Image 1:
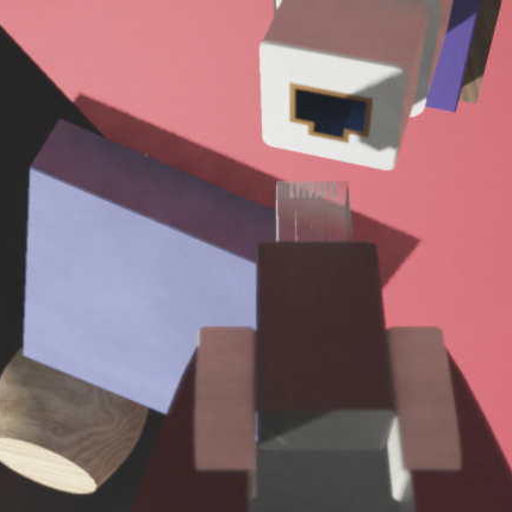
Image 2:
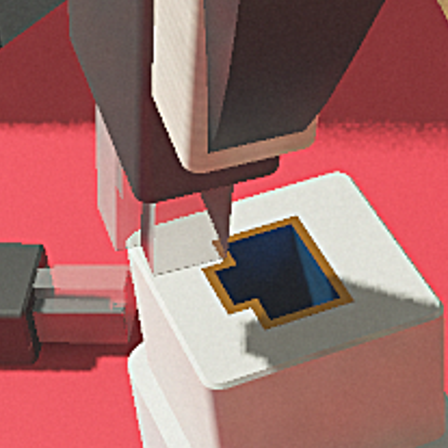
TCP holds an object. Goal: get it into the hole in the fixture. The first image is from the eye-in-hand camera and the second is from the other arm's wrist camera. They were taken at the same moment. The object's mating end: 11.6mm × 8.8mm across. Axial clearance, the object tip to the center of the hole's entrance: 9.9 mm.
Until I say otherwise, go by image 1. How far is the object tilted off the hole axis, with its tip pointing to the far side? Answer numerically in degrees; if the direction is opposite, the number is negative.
6
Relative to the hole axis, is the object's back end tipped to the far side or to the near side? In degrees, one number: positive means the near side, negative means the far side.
6
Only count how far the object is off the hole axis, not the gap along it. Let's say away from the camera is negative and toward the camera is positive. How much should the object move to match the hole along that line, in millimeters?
+9.5 mm
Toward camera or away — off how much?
9.5 mm away from the camera.
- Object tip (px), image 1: (311, 193)
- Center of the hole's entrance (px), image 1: (329, 110)
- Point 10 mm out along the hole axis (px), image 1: (313, 153)
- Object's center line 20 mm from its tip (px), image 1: (316, 289)
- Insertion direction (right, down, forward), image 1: [0.30, -0.79, 0.54]
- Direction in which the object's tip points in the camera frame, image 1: [0.00, -0.80, 0.61]
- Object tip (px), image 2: (167, 215)
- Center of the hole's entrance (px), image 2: (281, 270)
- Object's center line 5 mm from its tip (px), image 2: (169, 180)
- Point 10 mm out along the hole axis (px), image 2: (272, 184)
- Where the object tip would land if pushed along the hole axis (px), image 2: (181, 301)
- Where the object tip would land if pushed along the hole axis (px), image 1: (326, 151)
